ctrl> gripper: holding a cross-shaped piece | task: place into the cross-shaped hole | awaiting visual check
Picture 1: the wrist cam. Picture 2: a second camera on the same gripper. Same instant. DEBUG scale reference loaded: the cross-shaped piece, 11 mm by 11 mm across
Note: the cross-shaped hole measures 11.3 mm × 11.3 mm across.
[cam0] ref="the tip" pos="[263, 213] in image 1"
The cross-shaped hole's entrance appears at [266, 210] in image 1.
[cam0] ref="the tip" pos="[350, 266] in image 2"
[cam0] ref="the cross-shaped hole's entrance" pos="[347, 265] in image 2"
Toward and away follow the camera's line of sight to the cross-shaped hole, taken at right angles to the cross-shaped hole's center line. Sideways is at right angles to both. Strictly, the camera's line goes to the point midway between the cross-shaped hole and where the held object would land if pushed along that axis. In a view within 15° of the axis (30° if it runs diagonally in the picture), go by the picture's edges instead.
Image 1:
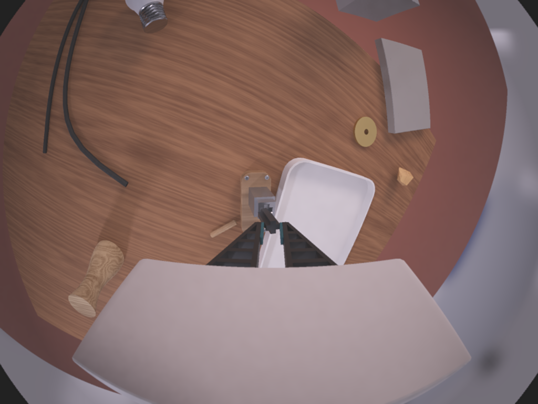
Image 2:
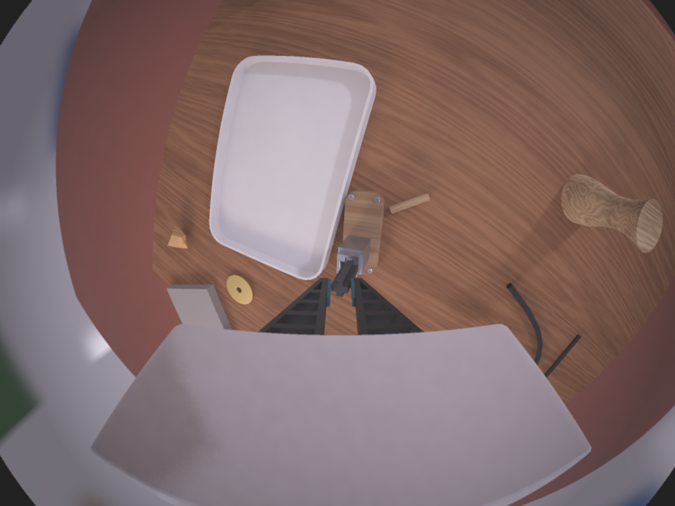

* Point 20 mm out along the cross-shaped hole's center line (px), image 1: [272, 220]
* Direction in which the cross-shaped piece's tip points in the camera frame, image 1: [-0.28, -0.29, 0.92]
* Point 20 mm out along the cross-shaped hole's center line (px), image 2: [339, 277]
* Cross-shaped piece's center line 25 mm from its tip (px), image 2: [341, 285]
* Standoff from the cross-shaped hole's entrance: 4.0 mm
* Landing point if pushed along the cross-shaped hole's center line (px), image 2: [352, 264]
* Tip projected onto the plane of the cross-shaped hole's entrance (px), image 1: [262, 211]
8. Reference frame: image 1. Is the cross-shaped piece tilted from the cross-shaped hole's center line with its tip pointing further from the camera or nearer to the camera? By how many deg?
Further, 3.5 deg
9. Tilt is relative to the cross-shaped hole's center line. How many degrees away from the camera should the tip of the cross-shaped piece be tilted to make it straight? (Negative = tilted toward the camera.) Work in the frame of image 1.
-3.5°
